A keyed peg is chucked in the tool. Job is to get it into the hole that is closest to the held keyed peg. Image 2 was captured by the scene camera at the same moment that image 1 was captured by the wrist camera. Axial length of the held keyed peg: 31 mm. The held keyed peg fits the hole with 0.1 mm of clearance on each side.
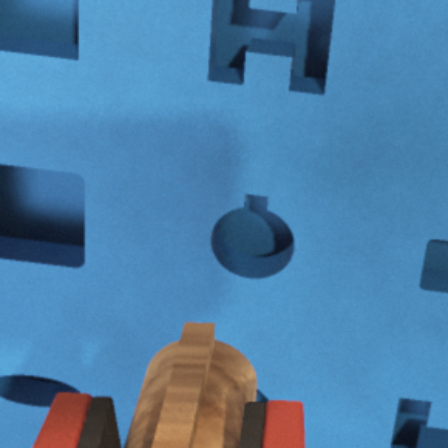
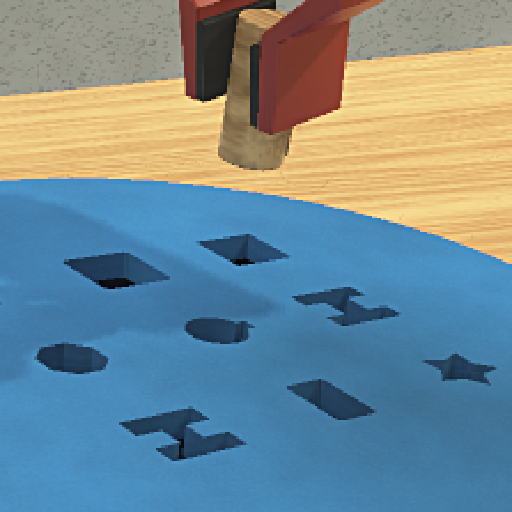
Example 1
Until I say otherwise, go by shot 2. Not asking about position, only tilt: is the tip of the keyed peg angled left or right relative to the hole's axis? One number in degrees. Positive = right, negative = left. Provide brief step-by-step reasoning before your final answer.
Tip at (250, 158)
30 mm back along its center line: (272, 24)
If it were straight, that would be at (268, 22)
The difference has a component of 4.2 px right
At about 4.75 px/mm, that's 4.2 / 4.75 = 0.9 mm
Its tail end leans asin(0.9 / 30) = 2° that way, so its tip points left
=> -2
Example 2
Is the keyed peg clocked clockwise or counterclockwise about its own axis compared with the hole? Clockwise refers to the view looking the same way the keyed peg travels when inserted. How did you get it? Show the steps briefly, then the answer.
Across its tip, its midline runs from (228, 147) to (272, 170)
Matched to the hole, that would run from (230, 147) to (271, 170)
So it's rolled about 4° counterclockwise
=> counterclockwise
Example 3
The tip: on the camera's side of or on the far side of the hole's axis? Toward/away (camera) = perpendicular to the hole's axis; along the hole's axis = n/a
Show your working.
Shot 2: tip at (250, 158), hole at (217, 330)
Shot 1: tip at (202, 380), hole at (252, 243)
Let g be the gap along the axis, d the offset away from shot 2's camera, and s the offset to the right in shot 2
s ≈ 2.5 mm
In shot 2 it looks 38.0 mm out along the axis: 0.92 g + 0.38 d = 38.0
In shot 1 it looks -1.9 mm across the axis (right is positive): -0.84 d + 0.54 s = -1.9
Solving: g = 39.7 mm, d = 3.9 mm
=> far side
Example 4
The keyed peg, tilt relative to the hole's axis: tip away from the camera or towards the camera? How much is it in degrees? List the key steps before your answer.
If it were straight, the keyed peg would be seen about 73° from end-on
It's seen about 71° from end-on
Its tail end leans 73 - 71 = 2° towards the camera, so its tip points away from the camera
=> 2° away
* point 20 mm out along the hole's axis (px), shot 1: (234, 315)
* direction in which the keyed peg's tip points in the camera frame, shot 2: [-0.15, 0.88, 0.45]
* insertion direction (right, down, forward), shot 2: [-0.13, 0.90, 0.42]
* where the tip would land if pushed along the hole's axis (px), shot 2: (228, 325)
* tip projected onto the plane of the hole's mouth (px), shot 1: (246, 221)
